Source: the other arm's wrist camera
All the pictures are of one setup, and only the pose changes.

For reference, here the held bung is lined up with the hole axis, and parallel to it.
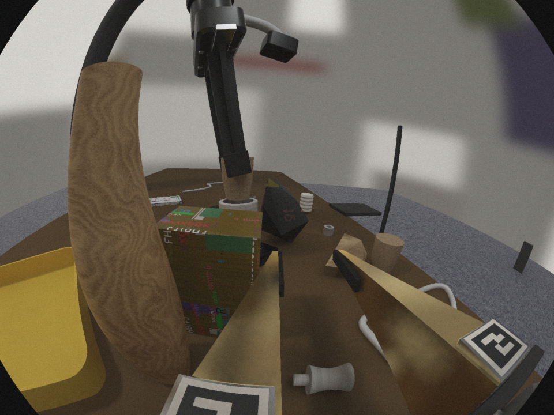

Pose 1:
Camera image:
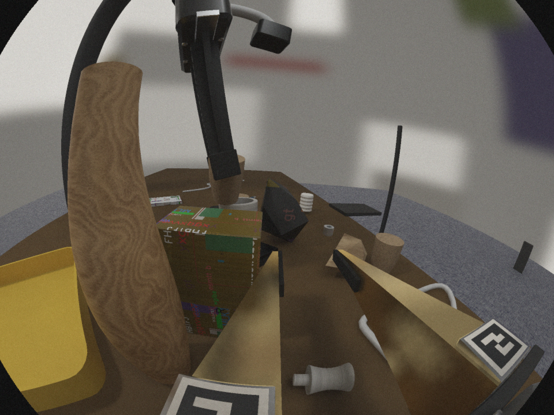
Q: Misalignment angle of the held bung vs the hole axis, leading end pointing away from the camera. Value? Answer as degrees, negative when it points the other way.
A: 18

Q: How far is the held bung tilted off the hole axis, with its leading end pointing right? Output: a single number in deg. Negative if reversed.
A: -3
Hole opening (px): [238, 200]
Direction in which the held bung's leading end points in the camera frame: [-0.13, 0.86, 0.50]

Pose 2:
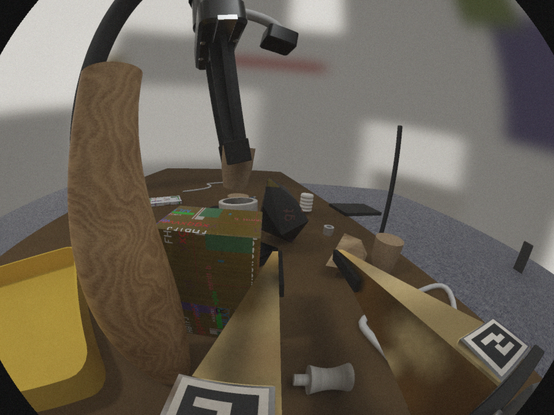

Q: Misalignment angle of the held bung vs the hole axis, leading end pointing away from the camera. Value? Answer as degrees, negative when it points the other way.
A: 4

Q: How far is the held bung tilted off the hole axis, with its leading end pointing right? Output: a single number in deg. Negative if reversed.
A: -7
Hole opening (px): [238, 200]
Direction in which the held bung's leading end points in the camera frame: [-0.14, 0.95, 0.27]

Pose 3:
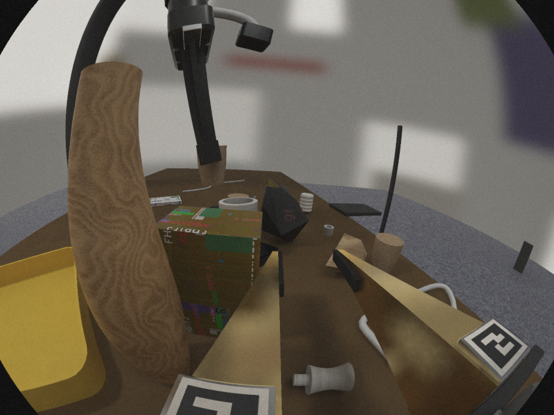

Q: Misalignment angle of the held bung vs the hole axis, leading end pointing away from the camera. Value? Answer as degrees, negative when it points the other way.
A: 5

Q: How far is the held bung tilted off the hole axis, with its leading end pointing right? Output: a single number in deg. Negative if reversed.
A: 1
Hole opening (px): [238, 200]
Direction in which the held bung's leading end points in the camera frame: [-0.02, 0.95, 0.32]
